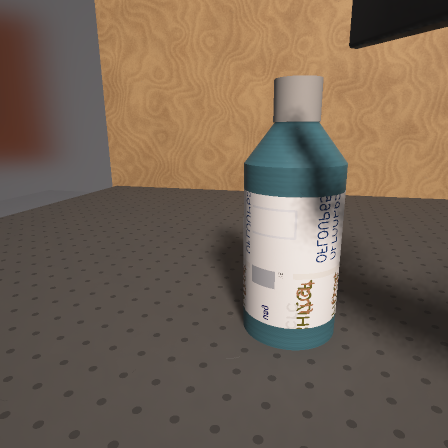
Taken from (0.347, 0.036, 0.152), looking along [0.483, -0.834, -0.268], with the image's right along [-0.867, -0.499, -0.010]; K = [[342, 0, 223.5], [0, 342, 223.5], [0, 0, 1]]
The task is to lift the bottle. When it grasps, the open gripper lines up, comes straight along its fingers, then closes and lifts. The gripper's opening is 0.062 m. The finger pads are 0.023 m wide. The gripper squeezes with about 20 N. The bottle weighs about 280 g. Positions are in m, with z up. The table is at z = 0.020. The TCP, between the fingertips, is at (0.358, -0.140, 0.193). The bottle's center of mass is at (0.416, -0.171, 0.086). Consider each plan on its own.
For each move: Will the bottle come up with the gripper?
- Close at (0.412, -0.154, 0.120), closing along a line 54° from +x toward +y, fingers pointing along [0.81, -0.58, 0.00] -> No.
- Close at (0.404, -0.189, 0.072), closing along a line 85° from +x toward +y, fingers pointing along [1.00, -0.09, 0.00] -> No.
